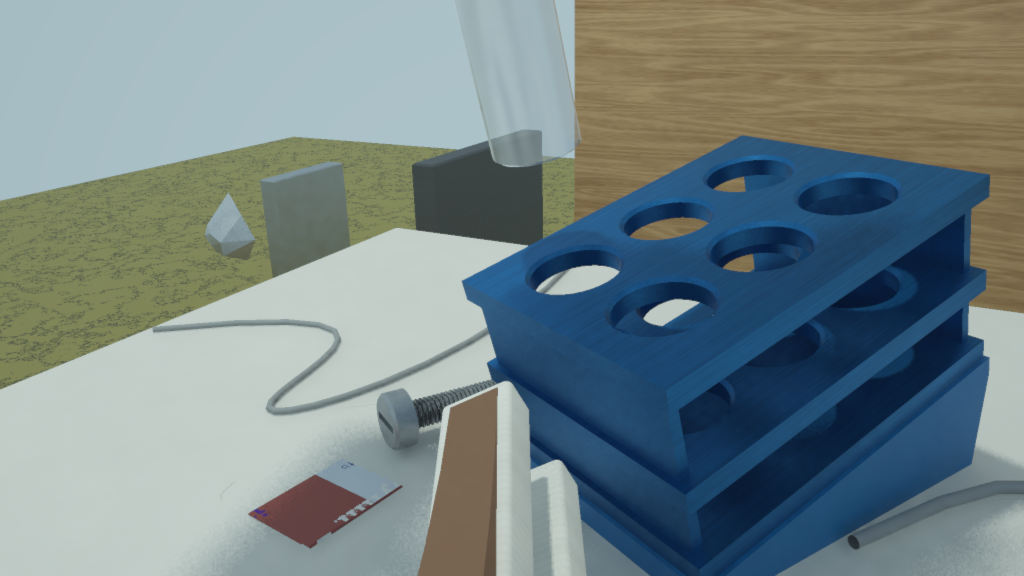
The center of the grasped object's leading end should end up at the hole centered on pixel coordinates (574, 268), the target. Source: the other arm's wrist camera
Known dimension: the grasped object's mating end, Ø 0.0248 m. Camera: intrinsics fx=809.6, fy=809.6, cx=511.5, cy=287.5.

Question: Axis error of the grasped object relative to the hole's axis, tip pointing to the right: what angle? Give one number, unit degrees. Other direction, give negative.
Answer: -1
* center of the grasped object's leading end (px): (537, 151)
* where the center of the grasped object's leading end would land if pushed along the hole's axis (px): (559, 245)
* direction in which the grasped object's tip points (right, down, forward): [0.22, 0.86, 0.45]
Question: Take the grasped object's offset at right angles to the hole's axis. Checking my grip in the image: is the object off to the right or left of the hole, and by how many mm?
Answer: Left, 2.5 mm
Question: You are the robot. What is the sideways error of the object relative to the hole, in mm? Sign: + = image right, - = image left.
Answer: -2.5 mm
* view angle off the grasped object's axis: 72°
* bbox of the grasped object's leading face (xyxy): [498, 136, 577, 167]
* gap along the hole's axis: 29.2 mm
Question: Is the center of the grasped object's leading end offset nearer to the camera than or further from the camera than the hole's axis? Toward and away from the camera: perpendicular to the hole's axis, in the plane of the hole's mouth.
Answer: further
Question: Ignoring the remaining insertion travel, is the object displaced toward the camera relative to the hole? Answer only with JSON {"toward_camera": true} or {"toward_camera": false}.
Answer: {"toward_camera": false}
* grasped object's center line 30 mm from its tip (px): (513, 41)
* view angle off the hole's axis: 63°
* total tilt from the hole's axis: 1°
